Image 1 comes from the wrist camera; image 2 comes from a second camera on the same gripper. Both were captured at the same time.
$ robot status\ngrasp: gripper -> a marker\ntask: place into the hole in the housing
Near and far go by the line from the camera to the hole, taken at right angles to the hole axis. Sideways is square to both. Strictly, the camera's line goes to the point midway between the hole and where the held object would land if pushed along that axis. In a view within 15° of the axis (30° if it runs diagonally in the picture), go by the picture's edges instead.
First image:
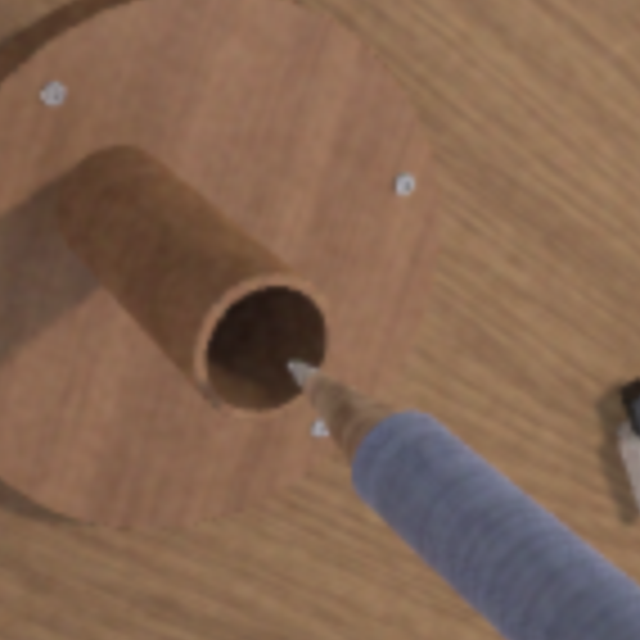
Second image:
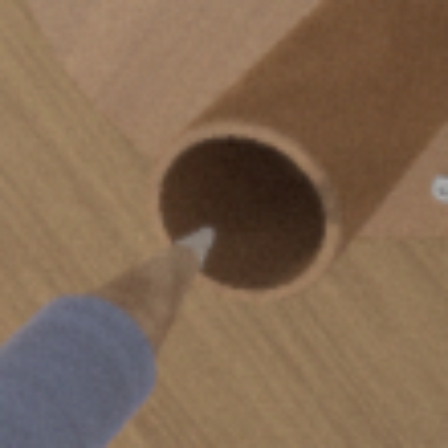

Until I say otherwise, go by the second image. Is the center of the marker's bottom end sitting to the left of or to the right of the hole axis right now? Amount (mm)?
Left, 1 mm
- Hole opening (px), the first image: (267, 349)
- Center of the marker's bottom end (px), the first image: (293, 364)
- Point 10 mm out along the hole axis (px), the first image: (297, 377)
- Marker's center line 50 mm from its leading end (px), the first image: (482, 534)
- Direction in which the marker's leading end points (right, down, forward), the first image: [-0.59, -0.36, 0.72]
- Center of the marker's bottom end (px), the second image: (208, 232)
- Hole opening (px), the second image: (240, 214)
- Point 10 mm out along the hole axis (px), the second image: (206, 250)
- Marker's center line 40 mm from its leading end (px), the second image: (50, 398)
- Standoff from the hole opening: 6 mm
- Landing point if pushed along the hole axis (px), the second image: (229, 210)
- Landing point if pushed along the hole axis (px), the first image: (275, 347)
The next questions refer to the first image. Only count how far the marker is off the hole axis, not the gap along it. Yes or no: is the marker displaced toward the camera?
No
